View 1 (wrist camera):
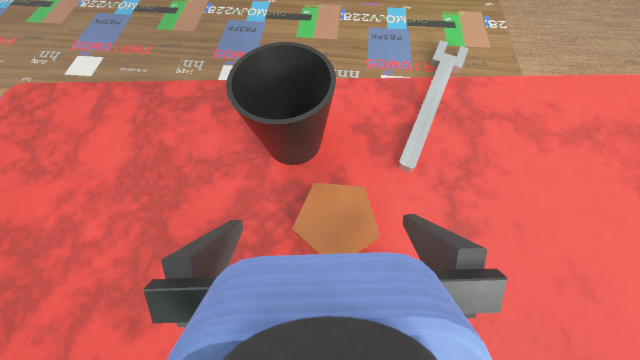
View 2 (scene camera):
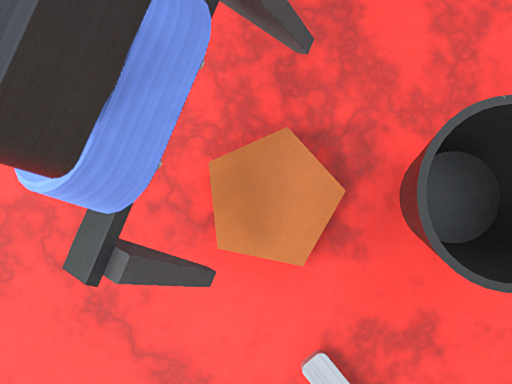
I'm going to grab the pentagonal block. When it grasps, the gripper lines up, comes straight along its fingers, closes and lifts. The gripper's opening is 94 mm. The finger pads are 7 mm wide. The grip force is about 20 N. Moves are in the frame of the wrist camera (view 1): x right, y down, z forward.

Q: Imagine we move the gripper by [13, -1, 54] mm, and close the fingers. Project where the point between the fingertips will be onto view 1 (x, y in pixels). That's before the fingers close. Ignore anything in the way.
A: [337, 209]

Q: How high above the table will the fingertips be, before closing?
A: 7 mm

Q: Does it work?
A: Yes.
